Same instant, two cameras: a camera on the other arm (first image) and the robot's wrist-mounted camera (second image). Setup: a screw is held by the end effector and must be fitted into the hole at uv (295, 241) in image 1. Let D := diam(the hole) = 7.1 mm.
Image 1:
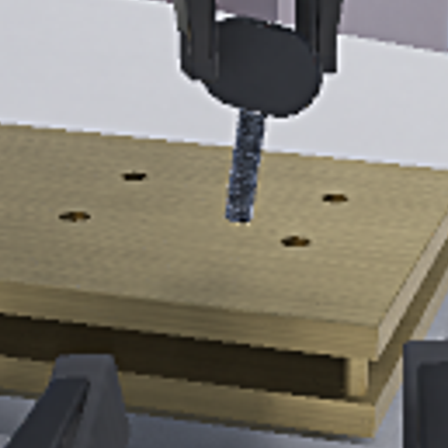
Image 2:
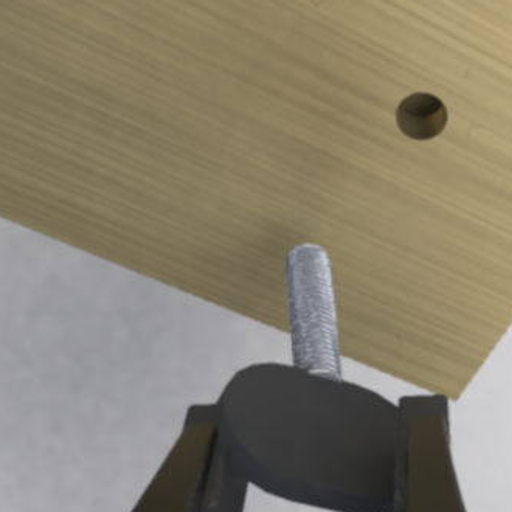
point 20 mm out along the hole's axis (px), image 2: [424, 187]
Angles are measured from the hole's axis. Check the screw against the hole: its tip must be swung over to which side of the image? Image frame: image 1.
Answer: Right
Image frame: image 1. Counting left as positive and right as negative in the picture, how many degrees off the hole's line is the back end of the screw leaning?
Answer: -8°
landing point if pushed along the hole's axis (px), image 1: [238, 269]
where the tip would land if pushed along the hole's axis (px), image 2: [312, 216]
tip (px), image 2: [307, 260]
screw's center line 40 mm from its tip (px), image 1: [263, 34]
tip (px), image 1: [238, 218]
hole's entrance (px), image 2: [421, 116]
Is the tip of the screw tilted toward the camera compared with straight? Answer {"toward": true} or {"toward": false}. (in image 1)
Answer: {"toward": false}
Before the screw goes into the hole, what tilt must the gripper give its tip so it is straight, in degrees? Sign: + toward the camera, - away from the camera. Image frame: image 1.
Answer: +5°
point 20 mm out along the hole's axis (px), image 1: [296, 157]
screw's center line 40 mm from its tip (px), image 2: [328, 484]
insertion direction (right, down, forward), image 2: [-0.06, -0.60, 0.80]
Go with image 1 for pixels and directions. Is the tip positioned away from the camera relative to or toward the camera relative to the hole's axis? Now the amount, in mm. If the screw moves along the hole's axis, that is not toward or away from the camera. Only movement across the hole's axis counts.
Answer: toward, 18.4 mm
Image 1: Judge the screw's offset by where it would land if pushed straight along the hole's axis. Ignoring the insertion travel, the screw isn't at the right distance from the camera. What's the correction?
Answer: Move it farther from the camera.
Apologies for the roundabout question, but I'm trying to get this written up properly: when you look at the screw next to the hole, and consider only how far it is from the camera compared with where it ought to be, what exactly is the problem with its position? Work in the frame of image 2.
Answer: It's too far from the camera
